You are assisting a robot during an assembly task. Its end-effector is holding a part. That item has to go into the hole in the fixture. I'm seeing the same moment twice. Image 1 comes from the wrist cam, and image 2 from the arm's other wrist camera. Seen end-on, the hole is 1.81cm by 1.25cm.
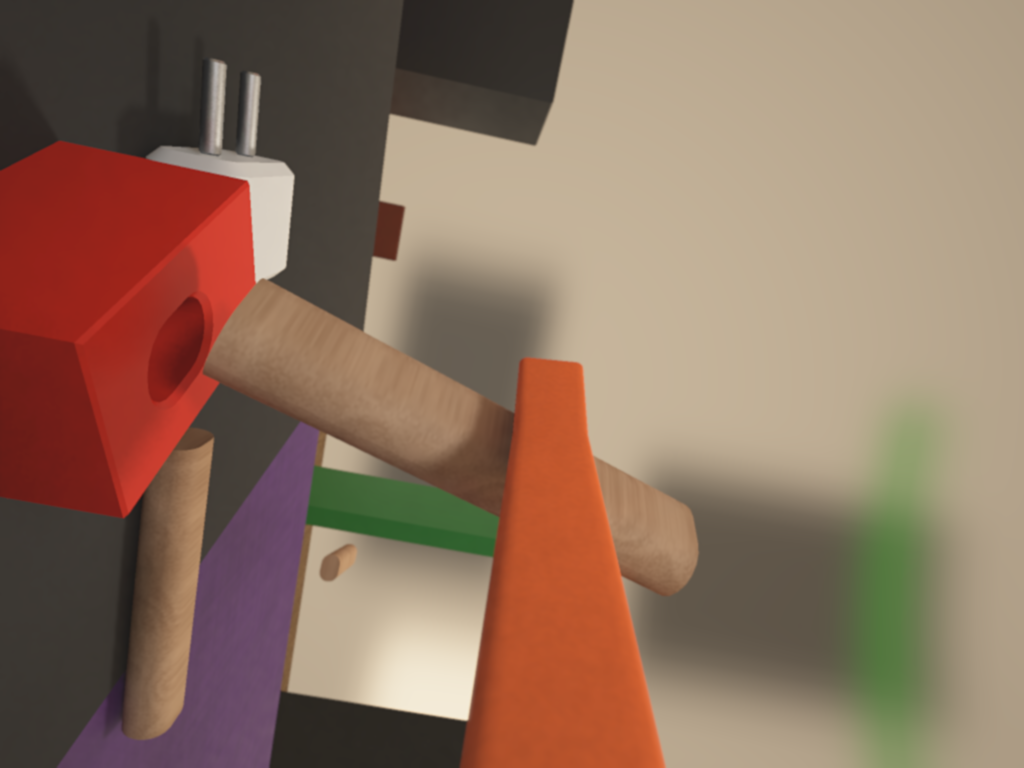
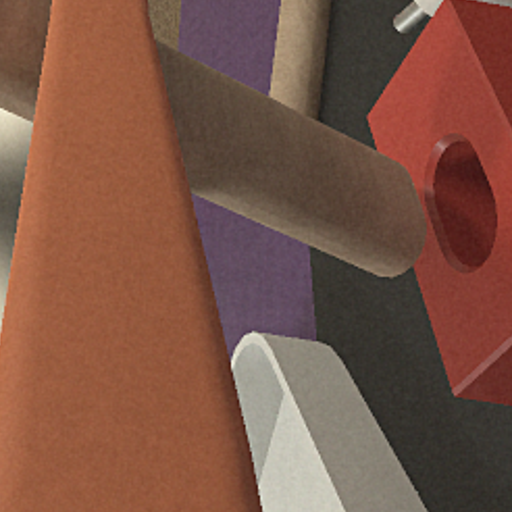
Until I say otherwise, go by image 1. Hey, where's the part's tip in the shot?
(234, 324)
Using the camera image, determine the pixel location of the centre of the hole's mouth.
(183, 349)
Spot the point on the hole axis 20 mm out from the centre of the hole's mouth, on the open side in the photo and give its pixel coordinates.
(319, 375)
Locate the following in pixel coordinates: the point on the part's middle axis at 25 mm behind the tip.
(391, 405)
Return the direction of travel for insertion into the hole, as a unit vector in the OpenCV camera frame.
[-0.98, -0.19, -0.07]
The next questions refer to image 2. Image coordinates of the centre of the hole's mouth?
(457, 200)
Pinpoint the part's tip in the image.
(385, 216)
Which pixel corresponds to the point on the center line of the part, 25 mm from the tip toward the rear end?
(251, 152)
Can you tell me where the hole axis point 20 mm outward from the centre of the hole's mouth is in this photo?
(321, 177)
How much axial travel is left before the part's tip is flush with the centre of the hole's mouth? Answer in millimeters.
7.8 mm
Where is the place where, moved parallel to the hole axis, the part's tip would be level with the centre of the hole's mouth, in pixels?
(436, 224)
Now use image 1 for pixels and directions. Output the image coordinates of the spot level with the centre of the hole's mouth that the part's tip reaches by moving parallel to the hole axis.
(178, 314)
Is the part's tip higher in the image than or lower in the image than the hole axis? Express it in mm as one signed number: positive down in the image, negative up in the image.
-4.9
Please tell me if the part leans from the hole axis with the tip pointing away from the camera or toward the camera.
toward
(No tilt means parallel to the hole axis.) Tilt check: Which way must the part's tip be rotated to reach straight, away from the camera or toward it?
The tip must be rotated 13° away from the camera.
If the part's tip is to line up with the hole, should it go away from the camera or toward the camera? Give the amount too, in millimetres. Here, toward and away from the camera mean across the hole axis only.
away, 3.8 mm
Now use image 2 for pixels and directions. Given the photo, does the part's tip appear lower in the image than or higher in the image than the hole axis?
lower
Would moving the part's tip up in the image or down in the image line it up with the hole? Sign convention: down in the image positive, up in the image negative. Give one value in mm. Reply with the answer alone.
-3.8
